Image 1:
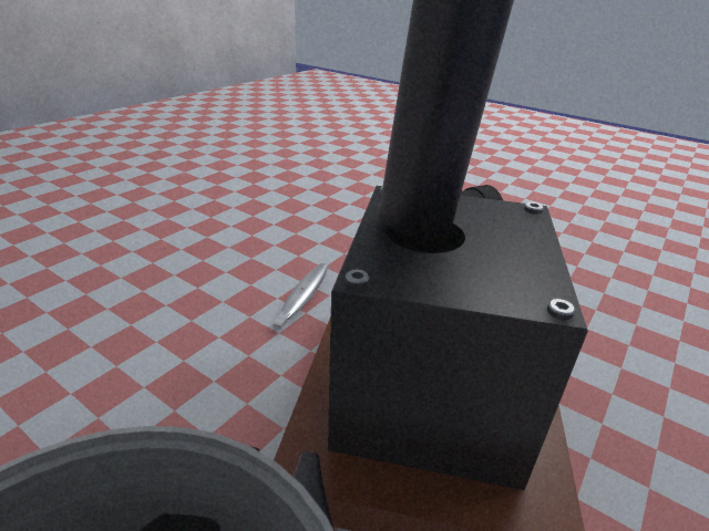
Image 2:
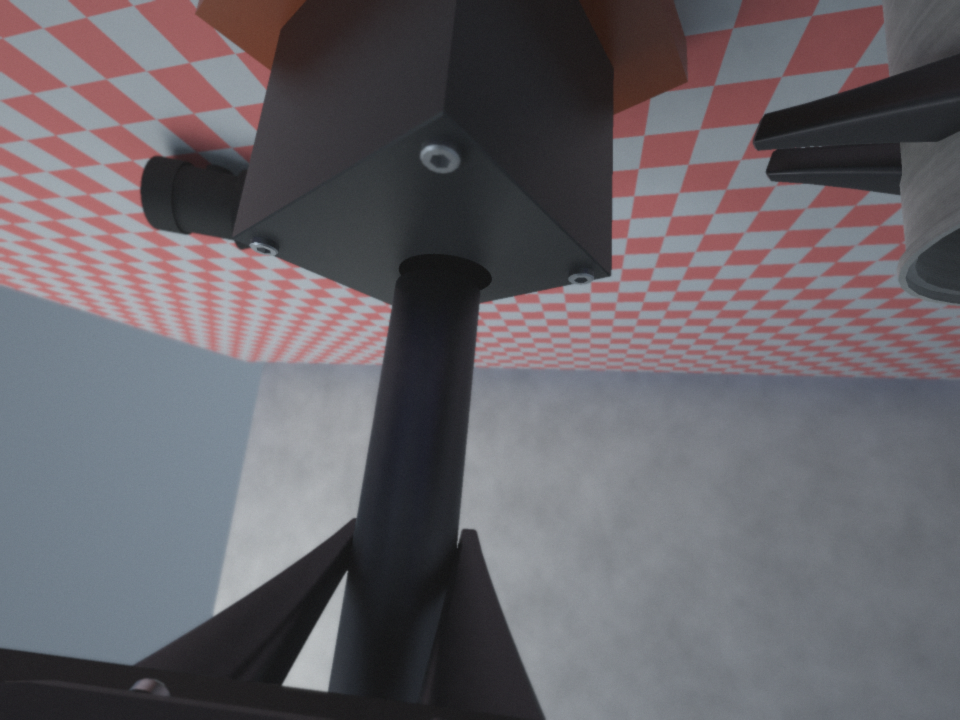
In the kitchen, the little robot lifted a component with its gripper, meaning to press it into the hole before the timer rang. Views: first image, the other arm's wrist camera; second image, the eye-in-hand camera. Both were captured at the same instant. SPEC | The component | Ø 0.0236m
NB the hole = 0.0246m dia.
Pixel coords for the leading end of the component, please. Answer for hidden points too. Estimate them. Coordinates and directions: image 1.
(415, 216)
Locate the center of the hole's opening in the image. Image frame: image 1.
(425, 232)
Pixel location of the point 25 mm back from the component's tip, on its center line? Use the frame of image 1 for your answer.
(431, 142)
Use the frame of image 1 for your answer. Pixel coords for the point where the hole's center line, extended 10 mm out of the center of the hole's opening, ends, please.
(429, 203)
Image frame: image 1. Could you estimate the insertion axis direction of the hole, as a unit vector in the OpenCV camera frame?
[-0.04, 0.84, 0.54]
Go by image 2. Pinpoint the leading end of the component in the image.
(438, 291)
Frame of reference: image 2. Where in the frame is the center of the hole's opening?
(445, 275)
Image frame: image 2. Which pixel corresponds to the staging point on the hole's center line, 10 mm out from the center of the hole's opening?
(441, 311)
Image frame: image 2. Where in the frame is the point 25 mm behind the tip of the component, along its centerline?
(427, 377)
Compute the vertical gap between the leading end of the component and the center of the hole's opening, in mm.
2.0
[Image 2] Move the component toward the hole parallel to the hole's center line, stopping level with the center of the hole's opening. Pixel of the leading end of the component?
(439, 285)
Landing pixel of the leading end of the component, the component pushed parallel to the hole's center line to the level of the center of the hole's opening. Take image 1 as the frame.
(414, 222)
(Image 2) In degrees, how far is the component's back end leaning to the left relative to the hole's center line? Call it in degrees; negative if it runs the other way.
1
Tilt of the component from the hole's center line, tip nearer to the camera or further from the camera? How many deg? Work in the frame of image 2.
6° further
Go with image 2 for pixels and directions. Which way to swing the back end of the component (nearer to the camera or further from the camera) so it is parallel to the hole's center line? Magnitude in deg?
6° further
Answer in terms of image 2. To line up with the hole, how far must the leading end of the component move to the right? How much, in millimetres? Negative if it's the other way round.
1.5
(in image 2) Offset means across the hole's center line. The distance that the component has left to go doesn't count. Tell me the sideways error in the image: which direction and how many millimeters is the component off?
Left, 1.5 mm
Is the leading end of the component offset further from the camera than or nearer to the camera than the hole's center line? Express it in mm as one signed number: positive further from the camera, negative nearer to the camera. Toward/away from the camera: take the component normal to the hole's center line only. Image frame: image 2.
6.9
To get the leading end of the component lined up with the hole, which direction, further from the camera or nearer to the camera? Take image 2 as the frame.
nearer
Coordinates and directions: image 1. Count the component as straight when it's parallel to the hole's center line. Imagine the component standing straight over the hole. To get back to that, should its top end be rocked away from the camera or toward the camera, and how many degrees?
Away from the camera, 3 degrees.
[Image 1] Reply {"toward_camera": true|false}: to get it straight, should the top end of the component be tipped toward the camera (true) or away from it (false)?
{"toward_camera": false}
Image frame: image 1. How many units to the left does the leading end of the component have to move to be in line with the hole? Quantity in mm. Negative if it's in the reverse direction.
-3.6
